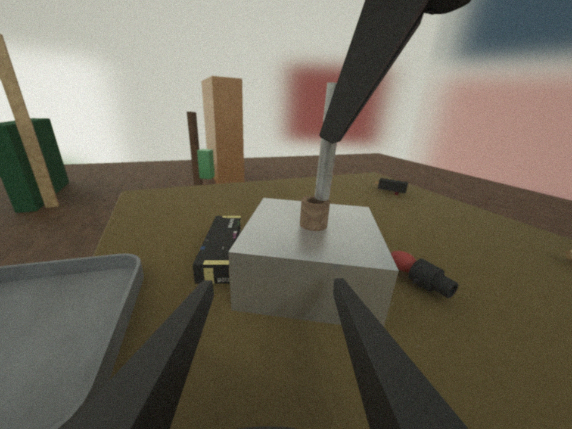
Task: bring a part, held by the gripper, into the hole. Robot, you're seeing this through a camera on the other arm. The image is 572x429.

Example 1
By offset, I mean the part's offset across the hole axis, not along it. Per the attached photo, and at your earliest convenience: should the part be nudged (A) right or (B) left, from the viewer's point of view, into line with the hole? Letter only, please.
B
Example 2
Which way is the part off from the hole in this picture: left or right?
right
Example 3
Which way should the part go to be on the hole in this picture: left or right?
left
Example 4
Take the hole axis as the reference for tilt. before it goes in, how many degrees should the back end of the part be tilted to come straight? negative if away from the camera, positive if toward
-6°
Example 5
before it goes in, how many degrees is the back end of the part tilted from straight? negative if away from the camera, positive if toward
+6°
